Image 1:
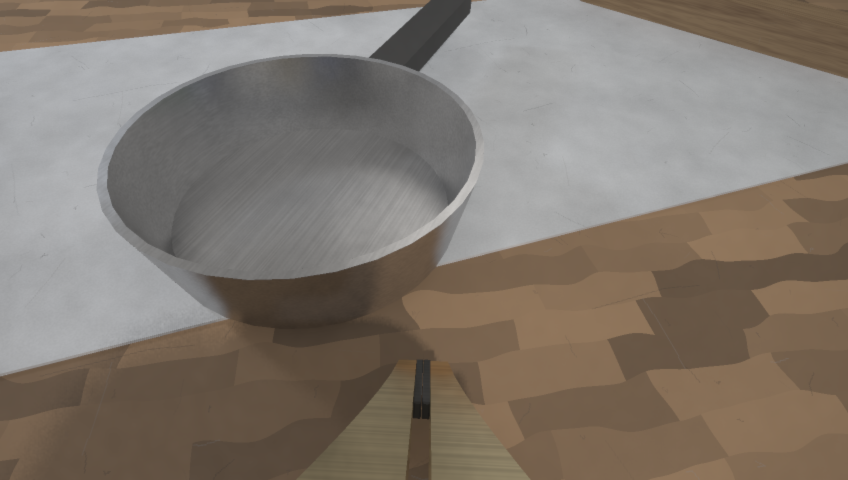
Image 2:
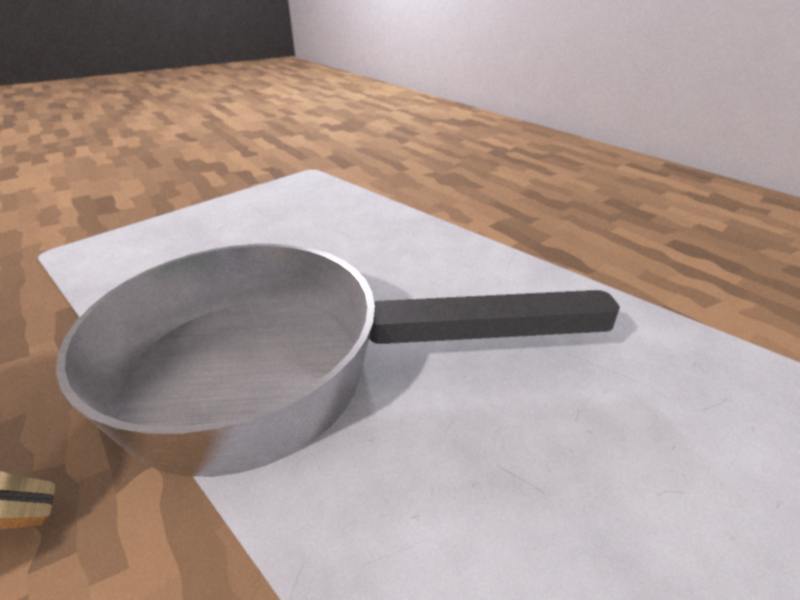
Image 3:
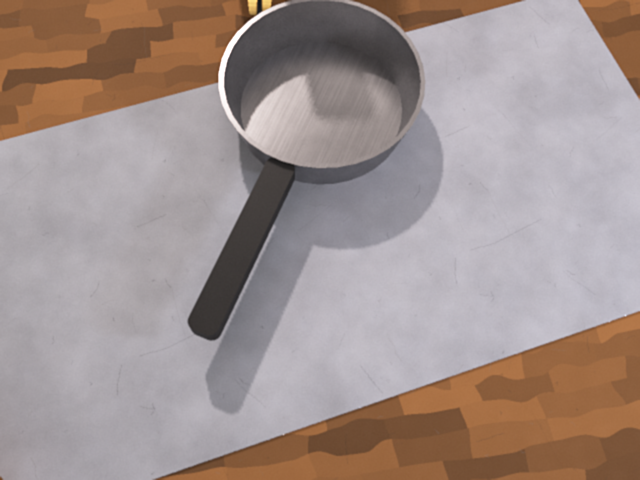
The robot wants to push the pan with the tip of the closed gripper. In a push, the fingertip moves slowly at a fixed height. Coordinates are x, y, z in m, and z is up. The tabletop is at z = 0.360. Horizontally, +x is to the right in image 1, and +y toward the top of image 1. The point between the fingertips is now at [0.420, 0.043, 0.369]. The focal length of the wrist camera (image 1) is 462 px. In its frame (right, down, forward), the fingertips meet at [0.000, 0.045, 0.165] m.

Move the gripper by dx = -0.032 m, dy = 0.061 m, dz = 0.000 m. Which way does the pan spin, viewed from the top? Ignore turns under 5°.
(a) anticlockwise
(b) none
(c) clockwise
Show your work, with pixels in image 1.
The push goes from [423, 366] to [351, 240].
In image 1, it goes mostly up.
The center of mass is at [322, 175]. Projected to the push's height, it's at [324, 184].
The push's line passes through the center of mass.
Pushing up, through the center of mass, slides it with almost no turn.
Answer: b

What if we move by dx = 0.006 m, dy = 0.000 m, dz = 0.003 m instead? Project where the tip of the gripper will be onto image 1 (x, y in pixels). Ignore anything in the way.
[440, 362]

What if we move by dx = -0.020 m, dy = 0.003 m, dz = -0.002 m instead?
[369, 361]

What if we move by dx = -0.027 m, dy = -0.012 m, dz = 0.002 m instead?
[343, 394]
